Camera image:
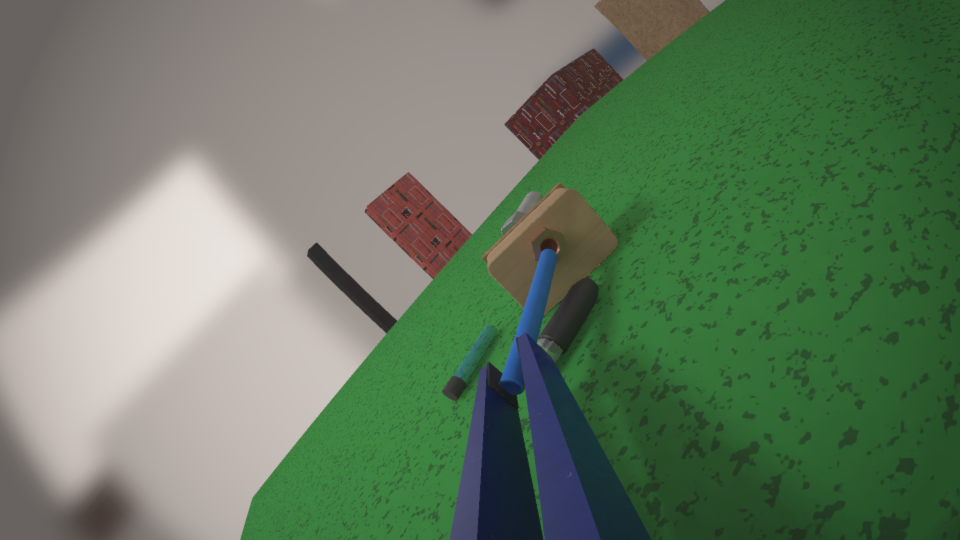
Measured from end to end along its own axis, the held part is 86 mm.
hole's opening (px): (549, 247)
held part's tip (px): (548, 256)
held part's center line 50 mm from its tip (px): (531, 319)
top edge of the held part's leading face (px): (548, 249)
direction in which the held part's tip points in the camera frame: [0.29, -0.55, 0.78]

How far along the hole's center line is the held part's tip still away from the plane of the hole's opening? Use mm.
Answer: Can't tell exactly when looking along the axis: about 0 to 16 mm. A side view would settle it.
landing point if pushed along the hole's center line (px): (547, 255)
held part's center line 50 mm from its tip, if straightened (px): (572, 282)

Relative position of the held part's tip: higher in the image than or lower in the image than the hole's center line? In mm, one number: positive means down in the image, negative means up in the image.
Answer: 4.0

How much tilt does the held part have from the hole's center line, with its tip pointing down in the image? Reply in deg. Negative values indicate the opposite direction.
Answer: -20

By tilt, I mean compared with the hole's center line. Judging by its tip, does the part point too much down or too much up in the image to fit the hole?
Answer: up

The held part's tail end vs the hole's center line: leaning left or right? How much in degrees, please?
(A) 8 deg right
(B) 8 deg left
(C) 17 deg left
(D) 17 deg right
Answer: C

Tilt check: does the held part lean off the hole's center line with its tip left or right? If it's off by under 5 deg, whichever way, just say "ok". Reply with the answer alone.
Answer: right
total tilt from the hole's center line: 27 deg
